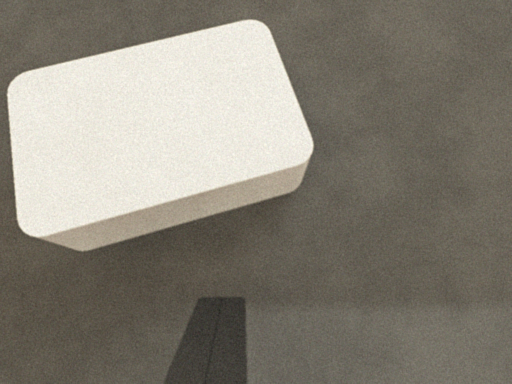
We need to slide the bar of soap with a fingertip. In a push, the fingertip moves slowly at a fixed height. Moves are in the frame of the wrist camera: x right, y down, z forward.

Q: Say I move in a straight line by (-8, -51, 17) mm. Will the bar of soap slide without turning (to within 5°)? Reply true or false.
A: false

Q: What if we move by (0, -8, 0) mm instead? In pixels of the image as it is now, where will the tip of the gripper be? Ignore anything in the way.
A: (222, 278)
